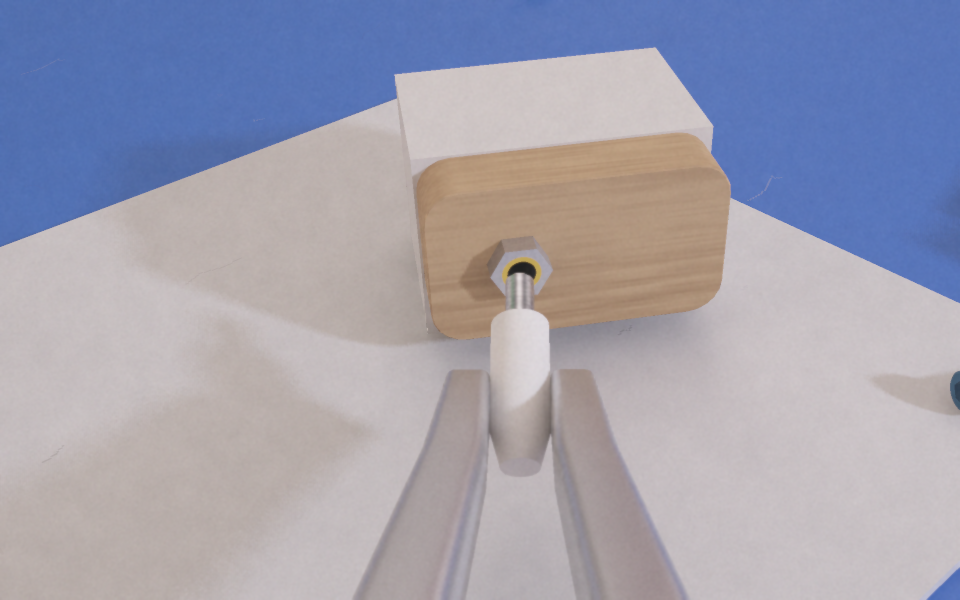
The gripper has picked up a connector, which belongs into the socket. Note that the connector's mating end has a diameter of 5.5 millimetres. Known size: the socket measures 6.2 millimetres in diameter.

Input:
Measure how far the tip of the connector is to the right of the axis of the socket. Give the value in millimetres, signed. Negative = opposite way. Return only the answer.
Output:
-0.7

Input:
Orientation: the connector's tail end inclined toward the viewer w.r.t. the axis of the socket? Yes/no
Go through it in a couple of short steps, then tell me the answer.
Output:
Tip at (519, 279)
30 mm back along its center line: (520, 414)
If it were straight, that would be at (550, 377)
The difference has a component of 33.4 px away from the viewer
At about 4.36 px/mm, that's 33.4 / 4.36 = 7.7 mm
Its tail end leans asin(7.7 / 30) = 15° that way, so its tip points toward the viewer
Final answer: No

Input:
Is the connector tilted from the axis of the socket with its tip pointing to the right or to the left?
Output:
Right

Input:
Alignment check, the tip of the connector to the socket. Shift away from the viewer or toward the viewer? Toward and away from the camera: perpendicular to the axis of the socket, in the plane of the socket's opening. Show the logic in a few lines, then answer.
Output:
Tip at (519, 279), socket at (521, 273)
Gap along the axis ≈ 15.2 mm
Pushed straight in, it lands at (507, 237)
Its miss has a component of 39.1 px toward the viewer
Scale that way ≈ 4.01 px/mm
Offset = 39.1 / 4.01 = 9.8 mm
Final answer: Away
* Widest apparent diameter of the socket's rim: 30 px
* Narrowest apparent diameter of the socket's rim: 24 px
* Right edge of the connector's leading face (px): (529, 277)
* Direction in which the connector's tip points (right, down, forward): [0.02, -0.80, 0.60]
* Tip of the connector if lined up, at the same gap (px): (535, 316)
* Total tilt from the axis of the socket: 20°
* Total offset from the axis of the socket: 9.8 mm
